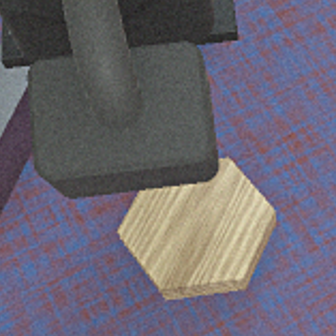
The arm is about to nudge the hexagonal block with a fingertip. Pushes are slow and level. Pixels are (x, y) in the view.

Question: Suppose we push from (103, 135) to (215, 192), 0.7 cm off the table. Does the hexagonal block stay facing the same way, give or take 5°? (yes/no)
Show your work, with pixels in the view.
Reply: In the view, it goes mostly right.
The center of mass is at (198, 227).
The push's line passes above the center of mass.
Pushing right, above the center of mass, turns it clockwise.
Answer: no
